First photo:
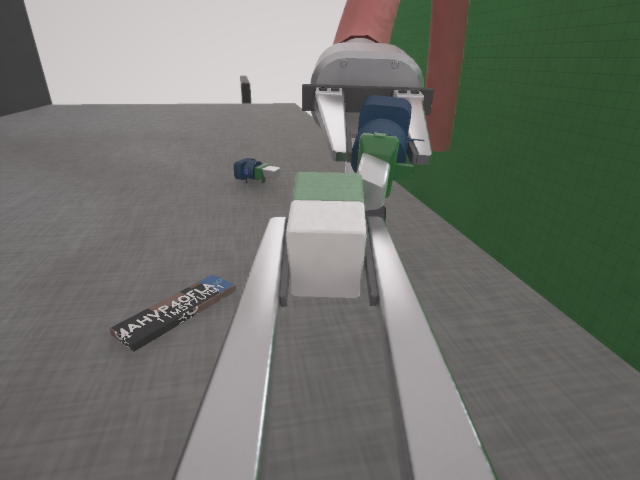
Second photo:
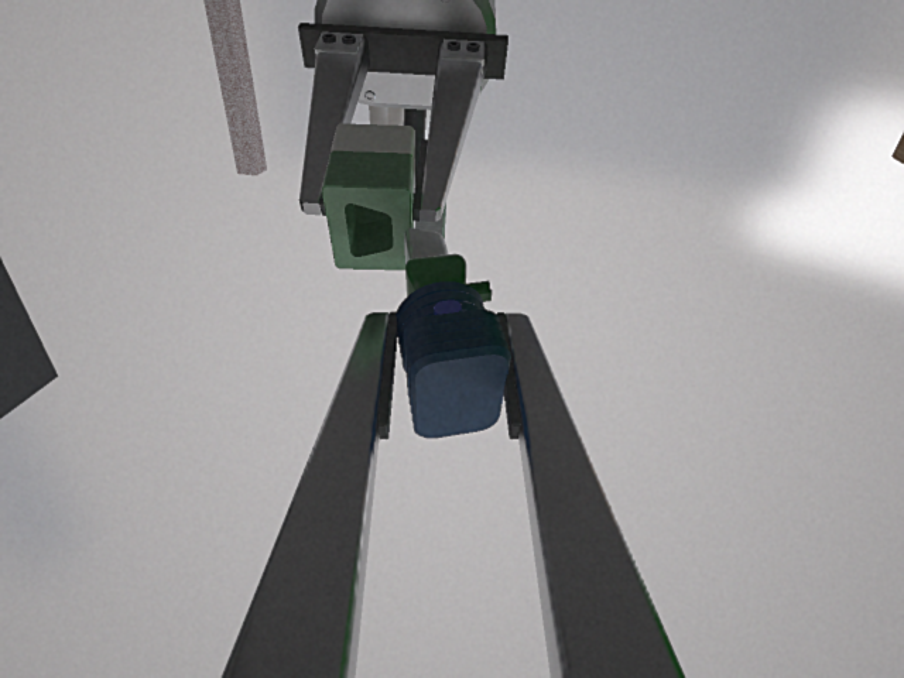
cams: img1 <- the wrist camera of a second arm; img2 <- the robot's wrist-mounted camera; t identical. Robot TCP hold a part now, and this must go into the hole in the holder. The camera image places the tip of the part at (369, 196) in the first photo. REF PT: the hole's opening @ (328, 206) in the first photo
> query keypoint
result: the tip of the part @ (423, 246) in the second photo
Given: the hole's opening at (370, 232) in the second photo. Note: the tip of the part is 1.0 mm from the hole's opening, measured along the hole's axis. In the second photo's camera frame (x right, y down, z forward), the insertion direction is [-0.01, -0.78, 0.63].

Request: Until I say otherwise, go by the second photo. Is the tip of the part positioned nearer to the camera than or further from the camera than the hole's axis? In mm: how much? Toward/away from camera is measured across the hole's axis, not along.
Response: 2.7 mm further
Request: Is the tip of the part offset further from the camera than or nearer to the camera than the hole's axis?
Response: Further
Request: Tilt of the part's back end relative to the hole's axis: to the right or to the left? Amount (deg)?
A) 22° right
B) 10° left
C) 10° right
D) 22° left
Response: C
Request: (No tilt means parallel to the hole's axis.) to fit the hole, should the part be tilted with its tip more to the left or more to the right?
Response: right
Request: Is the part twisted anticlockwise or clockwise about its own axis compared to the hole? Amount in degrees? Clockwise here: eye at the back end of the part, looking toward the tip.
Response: 1° anticlockwise
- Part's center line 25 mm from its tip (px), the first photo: (376, 163)
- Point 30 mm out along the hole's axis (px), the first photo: (330, 165)
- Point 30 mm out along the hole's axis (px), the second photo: (360, 307)
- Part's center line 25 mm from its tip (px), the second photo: (437, 307)
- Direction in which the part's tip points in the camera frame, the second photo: [-0.19, -0.77, 0.61]
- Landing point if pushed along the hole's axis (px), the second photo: (423, 244)
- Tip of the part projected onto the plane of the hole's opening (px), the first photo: (369, 198)
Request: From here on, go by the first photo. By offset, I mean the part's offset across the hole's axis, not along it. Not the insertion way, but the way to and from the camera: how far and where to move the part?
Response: 3.2 mm farther from the camera
